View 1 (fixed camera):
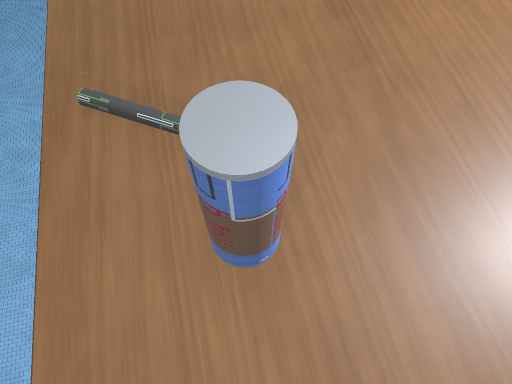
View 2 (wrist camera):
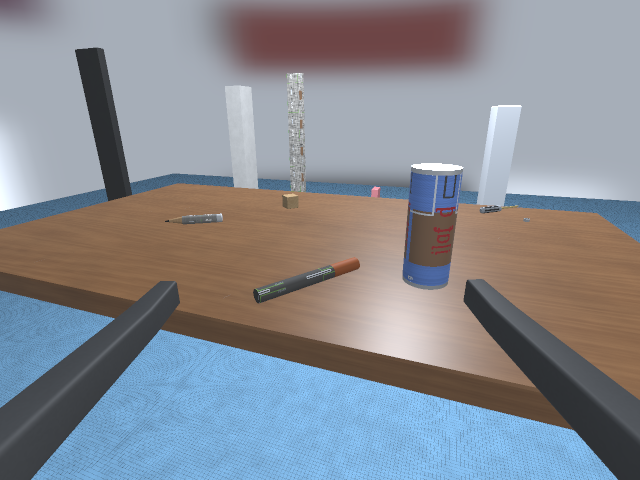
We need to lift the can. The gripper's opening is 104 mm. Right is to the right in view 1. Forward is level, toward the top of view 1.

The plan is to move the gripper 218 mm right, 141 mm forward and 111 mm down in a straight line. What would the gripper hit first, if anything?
The table
